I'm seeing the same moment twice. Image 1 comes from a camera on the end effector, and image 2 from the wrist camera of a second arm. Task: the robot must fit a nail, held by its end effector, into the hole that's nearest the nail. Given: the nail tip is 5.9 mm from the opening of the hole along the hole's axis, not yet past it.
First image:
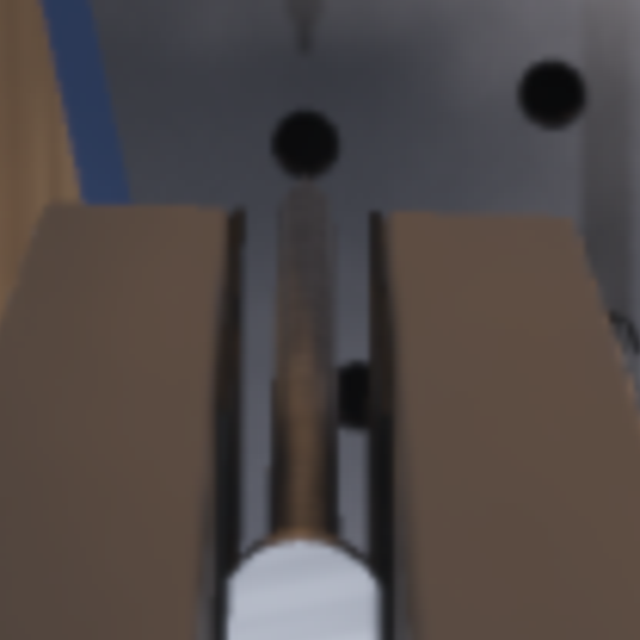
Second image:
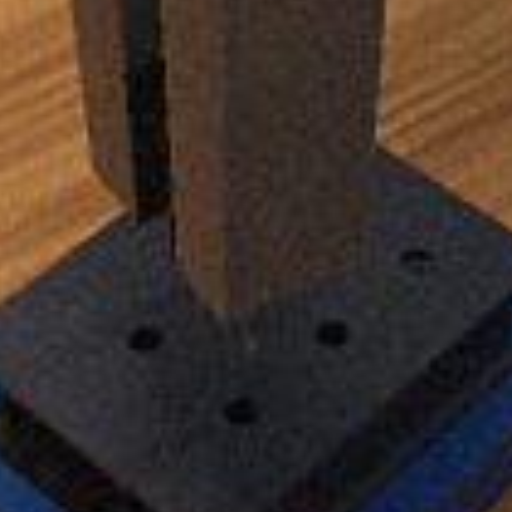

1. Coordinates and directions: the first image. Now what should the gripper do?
It's lined up and straight, so slide it straight in.
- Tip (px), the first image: (305, 180)
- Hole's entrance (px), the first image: (305, 144)
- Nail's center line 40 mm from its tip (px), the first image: (303, 531)
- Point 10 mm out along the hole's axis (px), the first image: (304, 208)
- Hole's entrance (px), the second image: (240, 410)
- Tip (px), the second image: (239, 378)
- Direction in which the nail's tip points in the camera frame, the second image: [0.01, 0.66, 0.75]
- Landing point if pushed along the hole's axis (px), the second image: (240, 409)
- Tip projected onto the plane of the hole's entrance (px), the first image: (306, 144)
